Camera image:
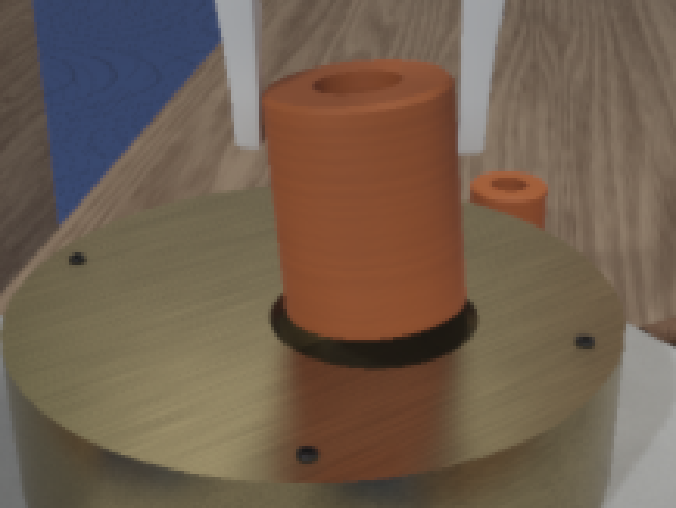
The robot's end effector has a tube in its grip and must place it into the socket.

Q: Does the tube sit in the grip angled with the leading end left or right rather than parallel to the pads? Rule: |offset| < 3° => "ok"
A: Right

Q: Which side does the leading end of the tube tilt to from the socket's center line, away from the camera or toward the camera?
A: Toward

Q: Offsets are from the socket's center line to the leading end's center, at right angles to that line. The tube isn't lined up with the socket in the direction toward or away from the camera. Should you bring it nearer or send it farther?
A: Nearer

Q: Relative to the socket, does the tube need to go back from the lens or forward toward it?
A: Forward toward the lens, 3 mm.

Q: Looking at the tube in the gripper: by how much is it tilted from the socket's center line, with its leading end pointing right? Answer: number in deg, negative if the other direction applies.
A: 5
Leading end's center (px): (375, 299)
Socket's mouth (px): (373, 314)
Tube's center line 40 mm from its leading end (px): (360, 120)
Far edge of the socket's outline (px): (373, 272)
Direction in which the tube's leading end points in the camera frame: [0.10, 0.92, 0.37]
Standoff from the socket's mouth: 2 mm
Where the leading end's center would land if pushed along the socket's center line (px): (375, 308)
